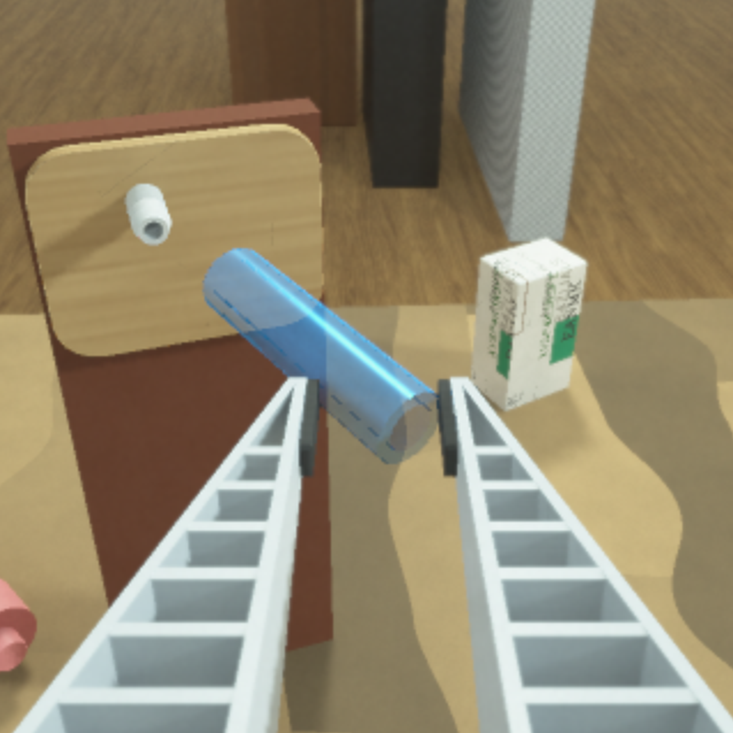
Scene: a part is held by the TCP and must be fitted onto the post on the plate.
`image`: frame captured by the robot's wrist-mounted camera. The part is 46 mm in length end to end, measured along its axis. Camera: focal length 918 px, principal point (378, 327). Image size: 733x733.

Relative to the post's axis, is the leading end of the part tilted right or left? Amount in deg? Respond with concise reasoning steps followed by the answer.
Leading end at (232, 279)
30 mm back along its center line: (340, 369)
If it were straight, that would be at (274, 377)
The difference has a component of 66.7 px right
At about 6.79 px/mm, that's 66.7 / 6.79 = 9.8 mm
Its rear end leans asin(9.8 / 30) = 19° that way, so its leading end points left
Answer: Left, 19 deg
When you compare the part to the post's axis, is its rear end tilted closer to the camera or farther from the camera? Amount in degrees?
Farther, 9 deg
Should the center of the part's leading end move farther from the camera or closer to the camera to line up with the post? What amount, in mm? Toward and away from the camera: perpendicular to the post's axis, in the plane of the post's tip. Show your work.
Leading end at (232, 279), post at (153, 231)
Gap along the axis ≈ 21.5 mm
Pushed straight on, it lands at (210, 225)
Its miss has a component of 12.8 px farther from the camera
Scale that way ≈ 4.84 px/mm
Offset = 12.8 / 4.84 = 2.6 mm
Answer: Closer, 2.6 mm
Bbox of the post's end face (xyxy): [137, 216, 169, 244]
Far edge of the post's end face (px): (158, 243)
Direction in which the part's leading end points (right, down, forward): [-0.63, -0.48, 0.60]
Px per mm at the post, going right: 5.5
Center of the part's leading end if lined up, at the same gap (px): (170, 286)
